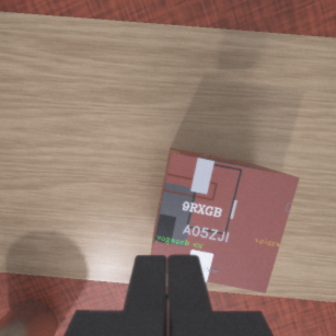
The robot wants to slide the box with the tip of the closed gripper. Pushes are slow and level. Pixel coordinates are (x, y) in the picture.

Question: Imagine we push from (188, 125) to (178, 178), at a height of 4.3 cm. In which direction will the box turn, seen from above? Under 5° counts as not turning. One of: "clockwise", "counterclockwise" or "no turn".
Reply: counterclockwise
